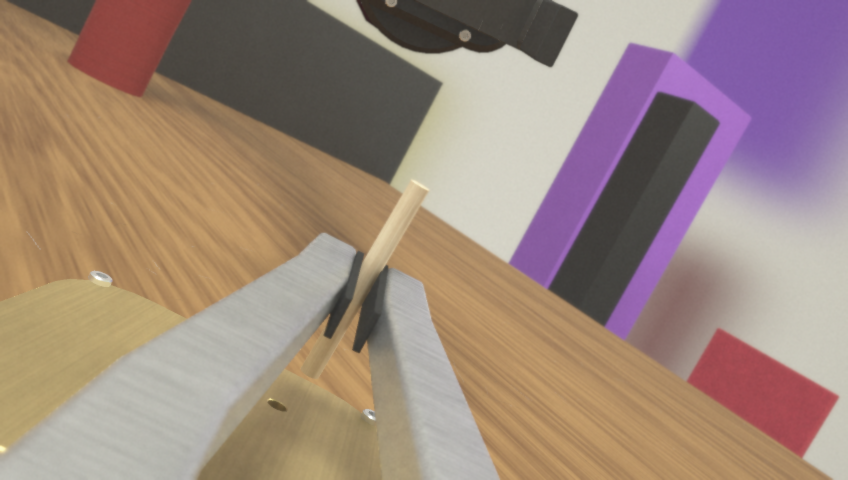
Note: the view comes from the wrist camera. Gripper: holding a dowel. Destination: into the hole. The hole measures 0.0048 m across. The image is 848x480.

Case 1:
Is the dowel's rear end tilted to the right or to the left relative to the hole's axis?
Right
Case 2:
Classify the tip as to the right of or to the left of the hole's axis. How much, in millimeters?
Right, 3 mm
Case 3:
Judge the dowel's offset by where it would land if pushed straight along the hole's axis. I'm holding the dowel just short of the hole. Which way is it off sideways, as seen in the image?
Right.
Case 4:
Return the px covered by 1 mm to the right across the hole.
4.5
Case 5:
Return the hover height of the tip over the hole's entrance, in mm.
10 mm
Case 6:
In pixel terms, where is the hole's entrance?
x=277, y=405
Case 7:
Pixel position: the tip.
x=309, y=372
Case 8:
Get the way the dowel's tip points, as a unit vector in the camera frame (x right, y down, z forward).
[-0.51, 0.85, 0.16]
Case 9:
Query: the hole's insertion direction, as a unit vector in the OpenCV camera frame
[-0.47, 0.88, 0.11]
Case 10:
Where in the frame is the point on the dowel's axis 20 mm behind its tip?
x=353, y=298
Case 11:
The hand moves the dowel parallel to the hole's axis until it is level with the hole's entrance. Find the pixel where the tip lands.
x=290, y=409
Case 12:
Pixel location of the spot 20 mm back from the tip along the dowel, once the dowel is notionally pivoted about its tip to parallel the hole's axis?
x=350, y=295
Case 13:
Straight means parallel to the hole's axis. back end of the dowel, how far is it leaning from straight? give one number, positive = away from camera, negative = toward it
-3°
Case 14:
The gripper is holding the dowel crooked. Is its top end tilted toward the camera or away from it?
toward
